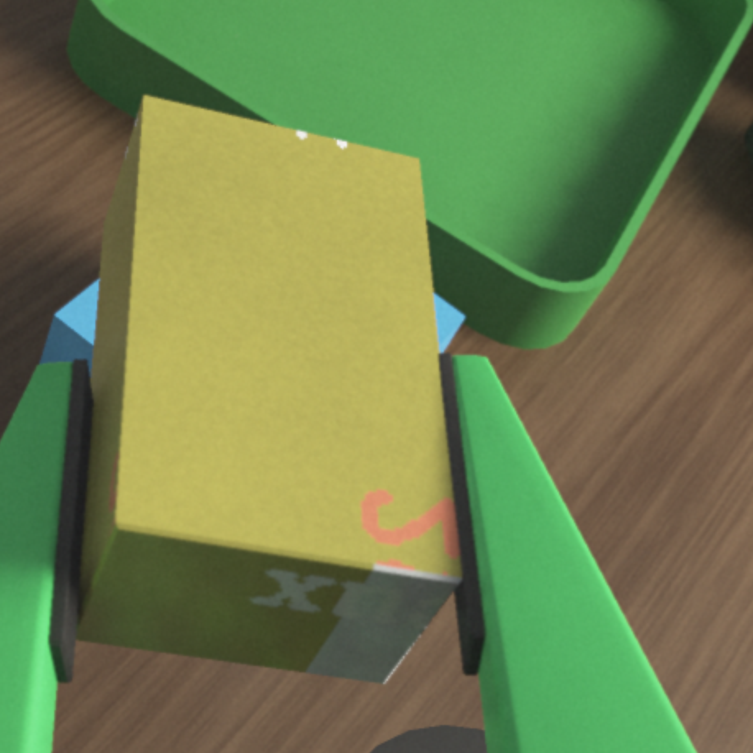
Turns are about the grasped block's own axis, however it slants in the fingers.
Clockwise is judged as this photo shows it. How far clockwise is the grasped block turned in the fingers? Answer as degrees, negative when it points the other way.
18
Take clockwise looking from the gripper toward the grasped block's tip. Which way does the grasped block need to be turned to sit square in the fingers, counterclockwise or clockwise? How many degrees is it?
Counterclockwise, 18 deg
